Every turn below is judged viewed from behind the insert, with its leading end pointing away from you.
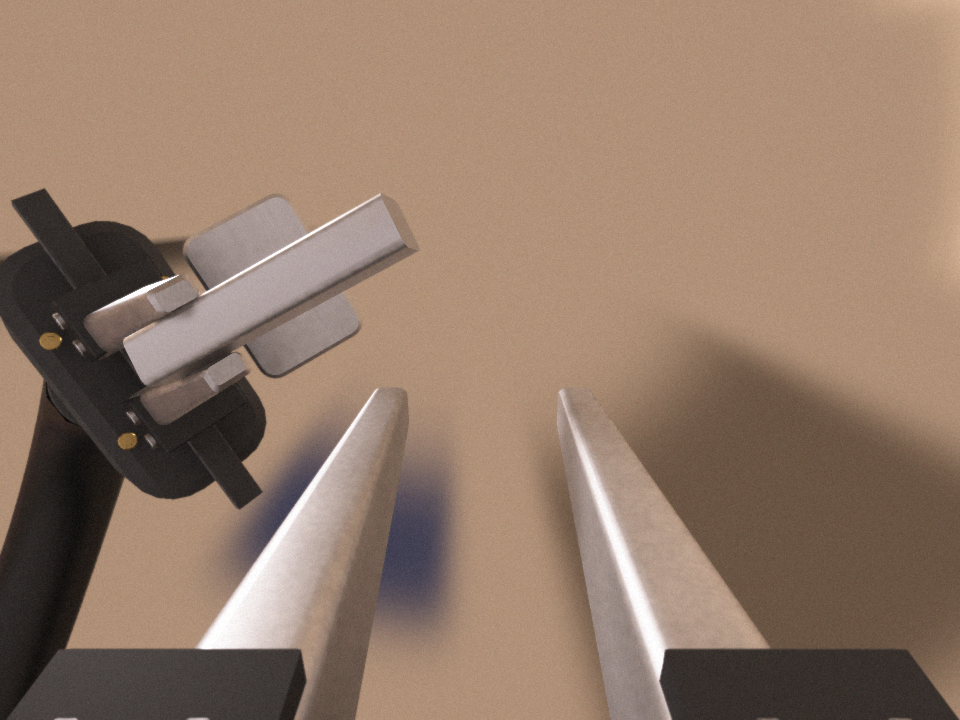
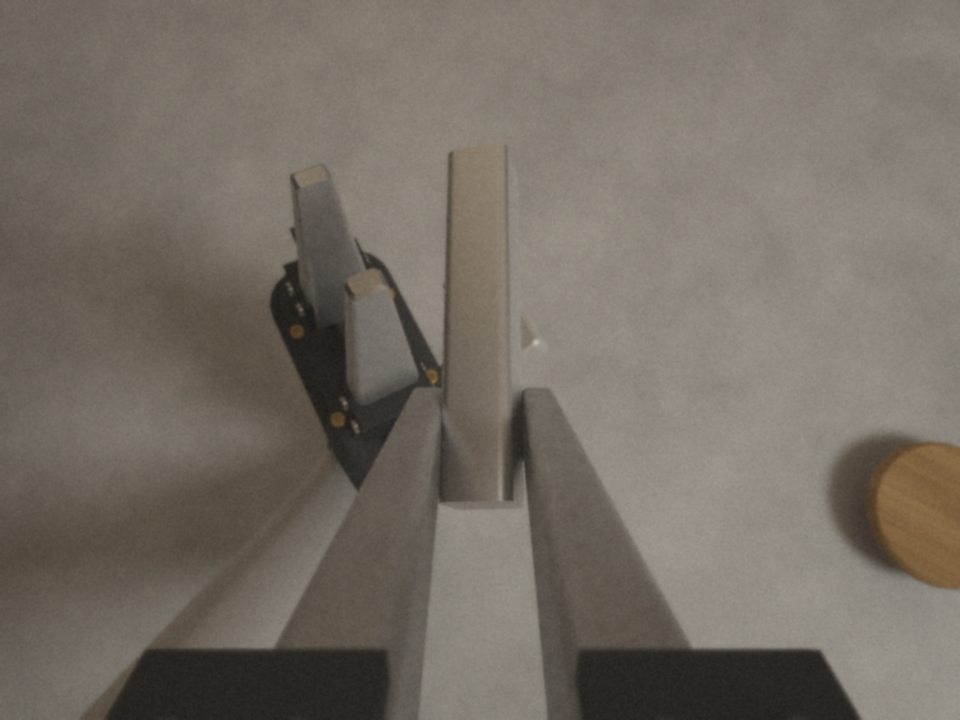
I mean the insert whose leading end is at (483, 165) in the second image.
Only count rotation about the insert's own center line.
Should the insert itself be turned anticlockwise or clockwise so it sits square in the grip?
clockwise
